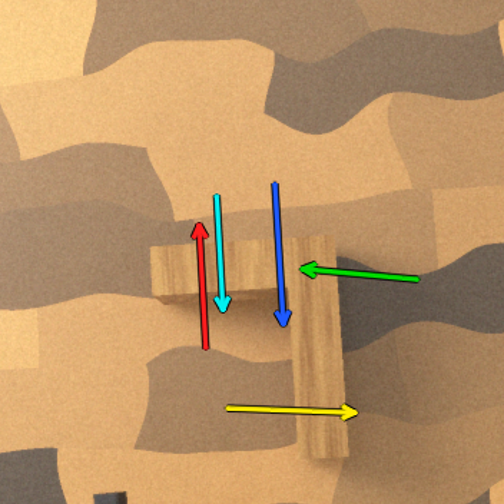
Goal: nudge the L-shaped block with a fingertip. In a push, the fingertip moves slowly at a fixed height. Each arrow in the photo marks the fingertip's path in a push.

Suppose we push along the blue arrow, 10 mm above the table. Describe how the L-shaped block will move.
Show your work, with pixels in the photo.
The push goes from (274, 184) to (283, 323).
In the photo, it goes mostly down.
The center of mass is at (281, 320).
The push's line passes through the center of mass.
Pushing down, through the center of mass, slides it with almost no turn.
Answer: It slides along with almost no turn.
